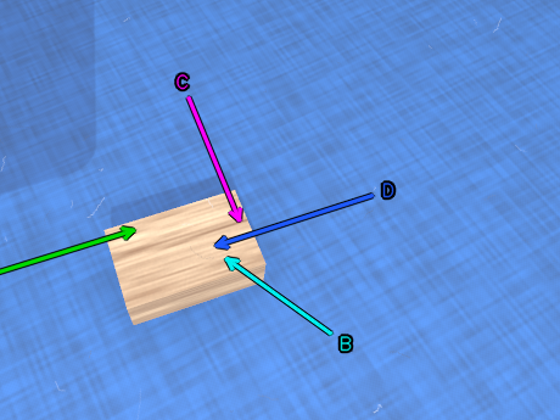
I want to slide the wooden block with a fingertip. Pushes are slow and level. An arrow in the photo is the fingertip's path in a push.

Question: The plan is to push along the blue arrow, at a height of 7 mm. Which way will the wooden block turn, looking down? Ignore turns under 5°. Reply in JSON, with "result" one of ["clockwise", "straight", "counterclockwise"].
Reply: {"result": "straight"}

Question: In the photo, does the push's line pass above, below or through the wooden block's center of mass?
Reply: Through it

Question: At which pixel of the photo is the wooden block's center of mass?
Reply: (185, 256)

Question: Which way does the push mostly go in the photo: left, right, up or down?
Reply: left

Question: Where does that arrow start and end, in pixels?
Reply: From (372, 195) to (216, 245)
